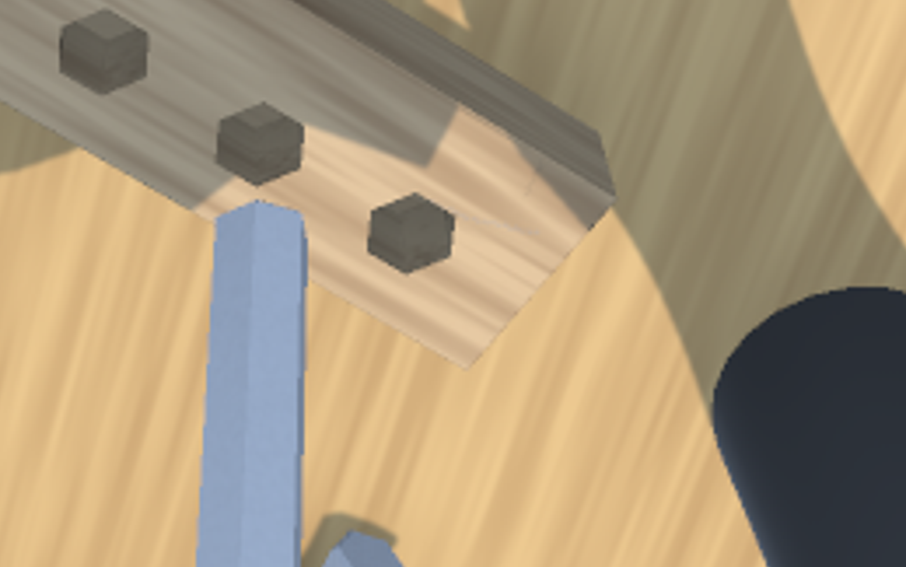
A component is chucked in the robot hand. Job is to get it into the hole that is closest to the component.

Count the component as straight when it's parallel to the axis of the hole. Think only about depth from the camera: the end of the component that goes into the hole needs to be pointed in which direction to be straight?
Away from the camera
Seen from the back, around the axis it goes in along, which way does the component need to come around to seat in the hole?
Clockwise
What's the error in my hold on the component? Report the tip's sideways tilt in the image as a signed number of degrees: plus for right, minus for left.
2°
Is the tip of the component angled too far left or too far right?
Too far right
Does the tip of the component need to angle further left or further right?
Further left
